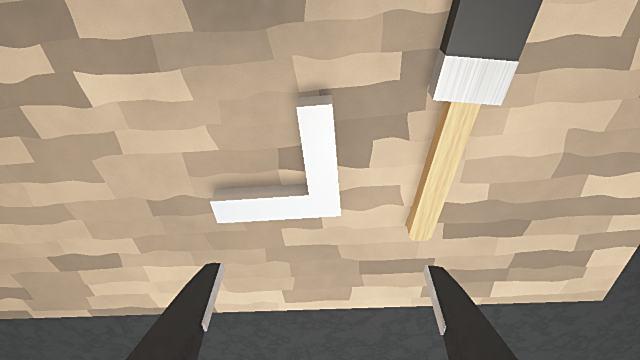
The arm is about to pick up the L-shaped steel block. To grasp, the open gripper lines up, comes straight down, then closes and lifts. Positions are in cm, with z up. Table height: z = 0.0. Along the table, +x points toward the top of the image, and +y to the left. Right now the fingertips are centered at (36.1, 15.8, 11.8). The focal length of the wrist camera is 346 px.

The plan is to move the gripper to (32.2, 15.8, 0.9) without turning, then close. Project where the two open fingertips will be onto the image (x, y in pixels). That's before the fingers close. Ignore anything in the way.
(269, 183) and (380, 184)

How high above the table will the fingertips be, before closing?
0.9 cm

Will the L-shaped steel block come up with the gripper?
Yes.
